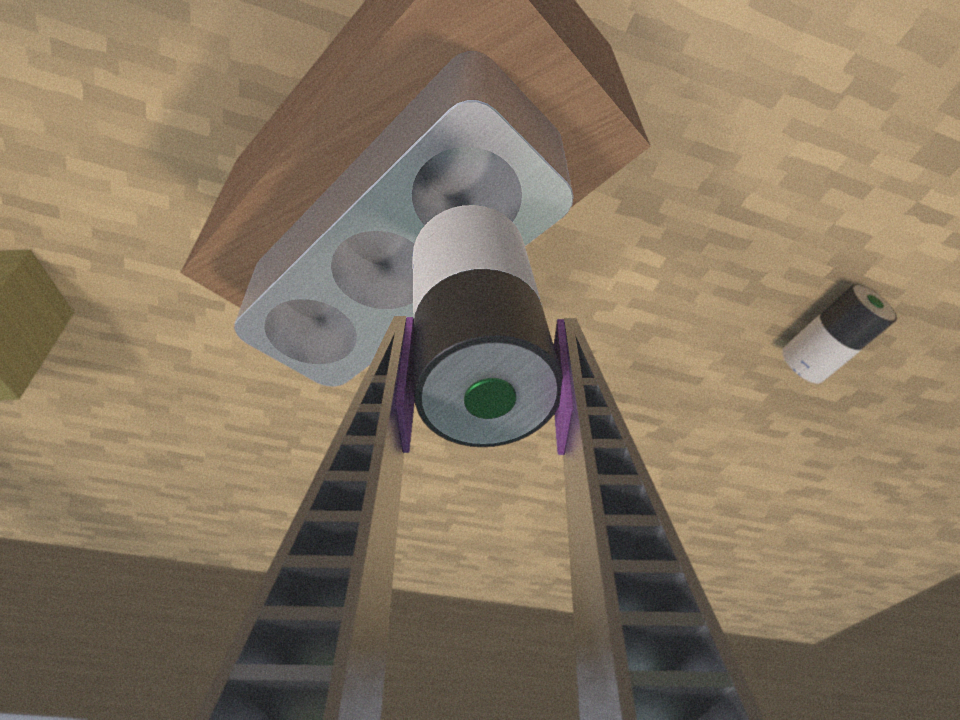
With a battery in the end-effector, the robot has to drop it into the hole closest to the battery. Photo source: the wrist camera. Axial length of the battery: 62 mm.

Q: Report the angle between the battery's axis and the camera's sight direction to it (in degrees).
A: 30°

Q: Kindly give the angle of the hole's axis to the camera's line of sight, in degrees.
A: 32°

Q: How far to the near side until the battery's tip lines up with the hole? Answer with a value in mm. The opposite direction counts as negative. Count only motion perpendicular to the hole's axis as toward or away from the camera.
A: 2.8

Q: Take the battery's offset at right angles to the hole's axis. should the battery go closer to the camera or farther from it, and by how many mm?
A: closer to the camera, 2.8 mm

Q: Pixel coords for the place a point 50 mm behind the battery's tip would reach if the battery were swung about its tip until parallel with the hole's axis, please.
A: (468, 385)

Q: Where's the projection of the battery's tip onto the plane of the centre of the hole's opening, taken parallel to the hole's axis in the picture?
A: (469, 205)

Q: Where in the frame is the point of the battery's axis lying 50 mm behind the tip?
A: (485, 365)

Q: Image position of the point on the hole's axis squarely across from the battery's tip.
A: (466, 248)

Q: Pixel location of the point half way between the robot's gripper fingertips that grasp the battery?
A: (484, 342)

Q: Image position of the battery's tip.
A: (469, 256)

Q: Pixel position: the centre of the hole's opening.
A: (466, 198)

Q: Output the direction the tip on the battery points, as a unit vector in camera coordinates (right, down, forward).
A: [-0.09, -0.63, 0.77]

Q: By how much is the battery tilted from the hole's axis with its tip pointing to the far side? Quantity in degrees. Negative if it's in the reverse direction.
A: 8

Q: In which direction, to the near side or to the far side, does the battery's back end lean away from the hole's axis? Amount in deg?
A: near side, 8°

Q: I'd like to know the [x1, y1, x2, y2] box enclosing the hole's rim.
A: [411, 147, 521, 242]

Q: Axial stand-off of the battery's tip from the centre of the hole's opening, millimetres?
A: 26.7 mm
